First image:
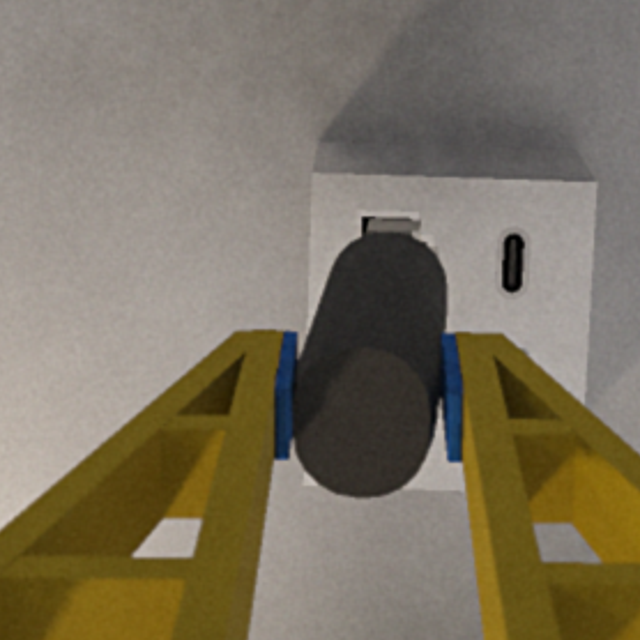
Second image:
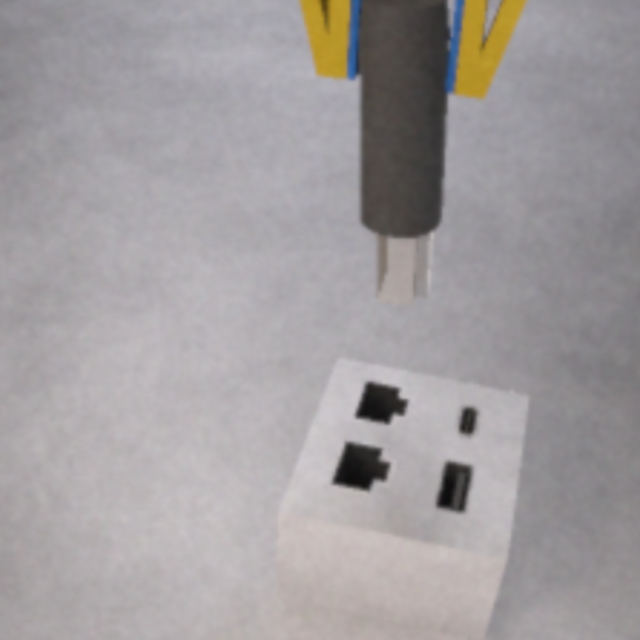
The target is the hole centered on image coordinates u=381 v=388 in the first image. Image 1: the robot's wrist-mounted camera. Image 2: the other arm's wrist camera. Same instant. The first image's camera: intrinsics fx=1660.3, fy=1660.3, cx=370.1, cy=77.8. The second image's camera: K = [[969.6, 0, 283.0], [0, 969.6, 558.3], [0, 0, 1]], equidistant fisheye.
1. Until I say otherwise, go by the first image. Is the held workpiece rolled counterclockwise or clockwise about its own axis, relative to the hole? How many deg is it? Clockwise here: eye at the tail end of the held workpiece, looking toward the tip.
Counterclockwise, 1 deg
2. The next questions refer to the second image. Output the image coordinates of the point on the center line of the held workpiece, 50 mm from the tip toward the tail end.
(404, 31)
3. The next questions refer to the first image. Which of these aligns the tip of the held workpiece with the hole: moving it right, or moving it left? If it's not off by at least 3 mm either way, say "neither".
neither
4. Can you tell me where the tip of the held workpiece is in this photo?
(395, 263)
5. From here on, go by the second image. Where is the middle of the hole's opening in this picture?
(357, 466)
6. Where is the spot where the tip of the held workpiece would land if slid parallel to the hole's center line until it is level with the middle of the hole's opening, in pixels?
(387, 385)
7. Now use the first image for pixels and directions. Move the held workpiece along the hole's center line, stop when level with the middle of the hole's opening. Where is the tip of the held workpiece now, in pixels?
(393, 218)
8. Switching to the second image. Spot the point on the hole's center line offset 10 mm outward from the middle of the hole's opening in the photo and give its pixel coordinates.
(362, 424)
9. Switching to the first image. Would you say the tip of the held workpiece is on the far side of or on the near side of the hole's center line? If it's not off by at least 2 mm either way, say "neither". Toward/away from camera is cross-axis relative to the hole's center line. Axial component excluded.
Near side
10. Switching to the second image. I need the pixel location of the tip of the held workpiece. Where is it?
(399, 288)
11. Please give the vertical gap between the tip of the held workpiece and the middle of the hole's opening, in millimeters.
23.4 mm
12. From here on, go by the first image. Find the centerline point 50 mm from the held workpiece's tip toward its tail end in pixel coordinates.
(365, 400)
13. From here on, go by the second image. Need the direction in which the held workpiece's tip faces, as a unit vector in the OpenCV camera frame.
[0.04, 0.67, 0.74]
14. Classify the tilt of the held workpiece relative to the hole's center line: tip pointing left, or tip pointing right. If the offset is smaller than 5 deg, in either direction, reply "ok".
ok
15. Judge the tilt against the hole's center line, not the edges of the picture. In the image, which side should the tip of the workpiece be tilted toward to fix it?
Left
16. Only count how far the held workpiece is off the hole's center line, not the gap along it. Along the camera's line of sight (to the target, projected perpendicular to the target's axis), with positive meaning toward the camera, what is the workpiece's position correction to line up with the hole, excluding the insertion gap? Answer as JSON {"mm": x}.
{"mm": 24.8}
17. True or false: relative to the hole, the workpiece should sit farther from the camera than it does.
False
